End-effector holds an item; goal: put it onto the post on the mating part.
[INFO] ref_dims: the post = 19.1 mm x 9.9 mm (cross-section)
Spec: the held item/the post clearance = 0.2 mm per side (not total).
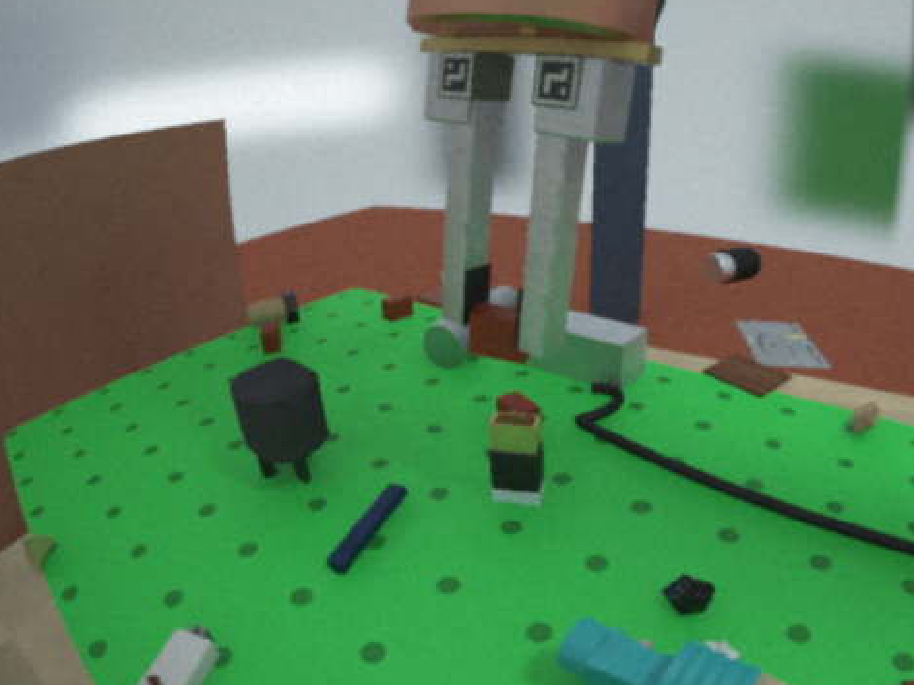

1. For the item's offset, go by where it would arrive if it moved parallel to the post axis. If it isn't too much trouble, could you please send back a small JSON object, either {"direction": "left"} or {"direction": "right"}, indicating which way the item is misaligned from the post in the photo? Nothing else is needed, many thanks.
{"direction": "left"}
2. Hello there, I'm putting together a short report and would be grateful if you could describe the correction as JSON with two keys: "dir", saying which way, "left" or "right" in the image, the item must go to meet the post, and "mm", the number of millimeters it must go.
{"dir": "right", "mm": 4.5}
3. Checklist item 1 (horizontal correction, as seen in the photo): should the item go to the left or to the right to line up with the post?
Right
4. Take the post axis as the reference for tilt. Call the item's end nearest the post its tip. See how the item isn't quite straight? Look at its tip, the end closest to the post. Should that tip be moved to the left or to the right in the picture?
Right
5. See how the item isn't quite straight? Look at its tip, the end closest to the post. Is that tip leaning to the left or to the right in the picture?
Left
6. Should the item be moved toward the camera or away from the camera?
toward the camera
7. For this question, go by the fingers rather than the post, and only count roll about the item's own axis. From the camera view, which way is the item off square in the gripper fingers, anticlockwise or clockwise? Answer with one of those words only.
anticlockwise
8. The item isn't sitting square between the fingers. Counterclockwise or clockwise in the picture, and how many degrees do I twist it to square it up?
Clockwise, 23°
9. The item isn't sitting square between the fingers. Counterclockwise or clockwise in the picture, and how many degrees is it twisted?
Counterclockwise, 23°
